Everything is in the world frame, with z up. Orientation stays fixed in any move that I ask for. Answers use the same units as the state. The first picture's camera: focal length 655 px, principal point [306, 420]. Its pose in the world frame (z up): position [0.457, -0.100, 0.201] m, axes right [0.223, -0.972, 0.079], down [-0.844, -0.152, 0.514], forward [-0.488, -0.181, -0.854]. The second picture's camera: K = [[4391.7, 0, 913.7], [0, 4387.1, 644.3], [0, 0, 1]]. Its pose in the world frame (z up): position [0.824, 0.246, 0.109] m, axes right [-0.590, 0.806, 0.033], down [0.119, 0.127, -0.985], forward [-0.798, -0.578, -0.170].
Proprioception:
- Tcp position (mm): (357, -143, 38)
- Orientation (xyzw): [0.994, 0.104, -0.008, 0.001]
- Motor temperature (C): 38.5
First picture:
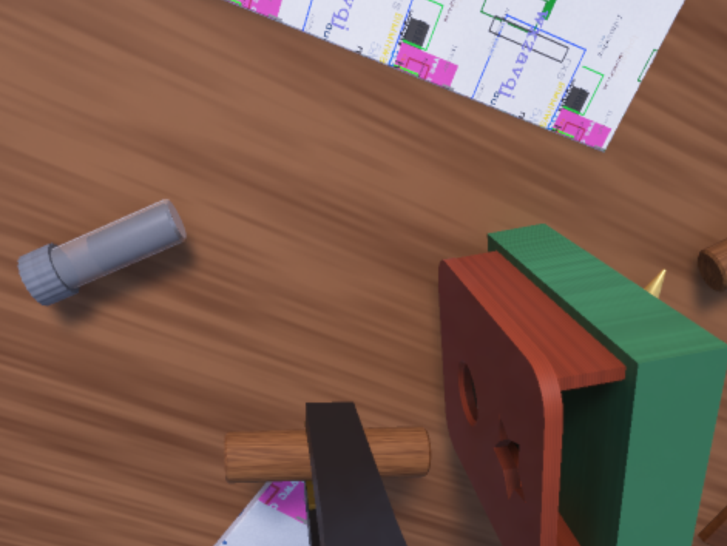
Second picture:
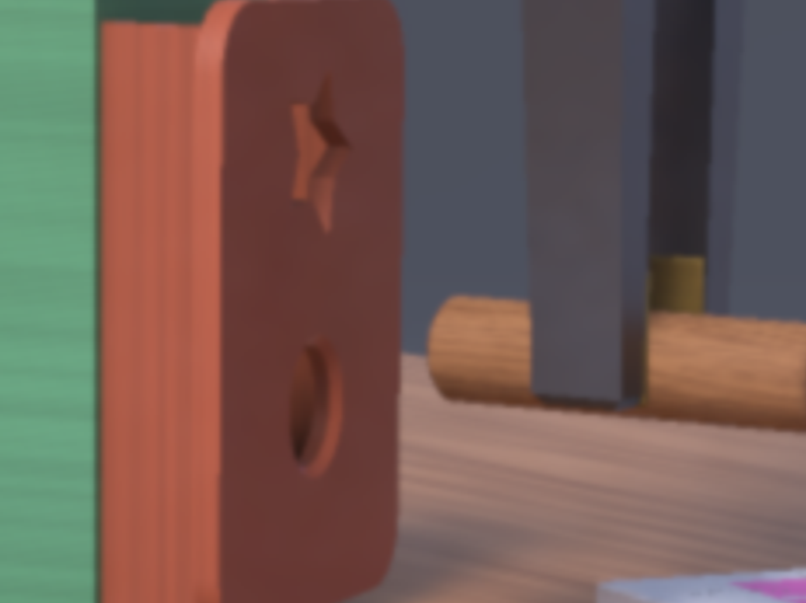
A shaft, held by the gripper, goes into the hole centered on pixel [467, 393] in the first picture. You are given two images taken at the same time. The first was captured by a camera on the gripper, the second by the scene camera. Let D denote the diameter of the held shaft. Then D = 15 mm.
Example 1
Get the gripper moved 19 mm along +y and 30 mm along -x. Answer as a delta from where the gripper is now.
(-30, 19, 0)
